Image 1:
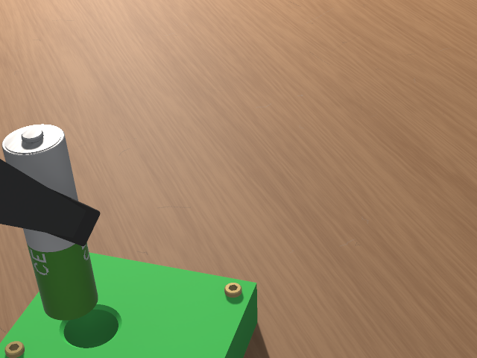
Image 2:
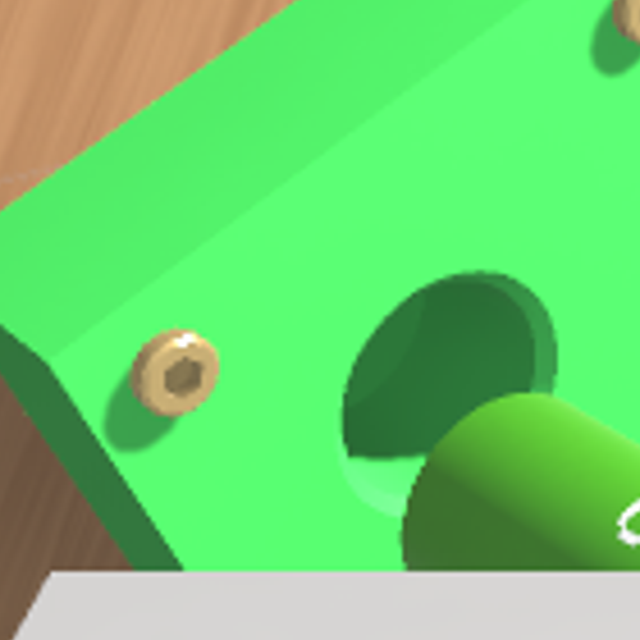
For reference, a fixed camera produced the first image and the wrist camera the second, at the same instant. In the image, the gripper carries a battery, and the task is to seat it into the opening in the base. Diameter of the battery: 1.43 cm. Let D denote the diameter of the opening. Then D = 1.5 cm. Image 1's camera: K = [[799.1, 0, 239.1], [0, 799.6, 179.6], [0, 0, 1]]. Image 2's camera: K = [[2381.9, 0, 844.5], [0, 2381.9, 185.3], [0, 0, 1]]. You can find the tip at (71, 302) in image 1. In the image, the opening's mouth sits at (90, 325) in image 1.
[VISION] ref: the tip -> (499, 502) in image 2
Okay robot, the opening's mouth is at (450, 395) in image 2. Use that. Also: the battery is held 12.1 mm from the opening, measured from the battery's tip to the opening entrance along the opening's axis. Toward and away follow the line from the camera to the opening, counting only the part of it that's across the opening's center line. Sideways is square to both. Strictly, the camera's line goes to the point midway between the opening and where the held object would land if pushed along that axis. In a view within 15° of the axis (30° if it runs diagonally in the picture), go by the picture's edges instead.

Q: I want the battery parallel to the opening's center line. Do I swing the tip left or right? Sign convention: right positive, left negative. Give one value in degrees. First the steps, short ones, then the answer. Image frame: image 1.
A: Tip at (71, 302)
50 mm back along its center line: (33, 138)
If it were straight, that would be at (39, 140)
The difference has a component of 6.0 px left
At about 4.49 px/mm, that's 6.0 / 4.49 = 1.3 mm
Its rear end leans asin(1.3 / 50) = 1° that way, so its tip points right
So: -1
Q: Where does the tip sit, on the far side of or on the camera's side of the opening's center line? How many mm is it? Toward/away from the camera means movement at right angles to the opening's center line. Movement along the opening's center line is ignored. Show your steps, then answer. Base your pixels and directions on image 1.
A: Image 1: tip at (71, 302), opening at (90, 325)
Image 2: tip at (499, 502), opening at (450, 395)
Let g be the gap along the axis, d the offset away from image 1's camera, and s the offset to the right in image 1
s ≈ -3.9 mm
In image 1 it looks 6.9 mm out along the axis: 0.73 g + 0.68 d + 0.01 s = 6.9
In image 2 it looks 3.7 mm across the axis (down is positive): -0.98 d - 0.2 s = 3.7
Solving: g = 12.3 mm, d = -3.0 mm
So: 3.0 mm to the camera's side
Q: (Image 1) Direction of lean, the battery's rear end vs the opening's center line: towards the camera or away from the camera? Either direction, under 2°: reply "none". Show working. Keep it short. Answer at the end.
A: If it were straight, the battery would be seen about 49° from end-on
It's seen about 50° from end-on
Its rear end leans 50 - 49 = 1° away from the camera, so its tip points towards the camera
So: none
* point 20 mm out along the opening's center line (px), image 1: (80, 269)
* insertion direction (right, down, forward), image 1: [0.03, 0.83, 0.56]
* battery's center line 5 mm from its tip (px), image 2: (549, 535)
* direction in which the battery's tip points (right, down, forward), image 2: [-0.68, -0.29, 0.67]
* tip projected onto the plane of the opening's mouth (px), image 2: (385, 423)
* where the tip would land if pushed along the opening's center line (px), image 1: (77, 336)
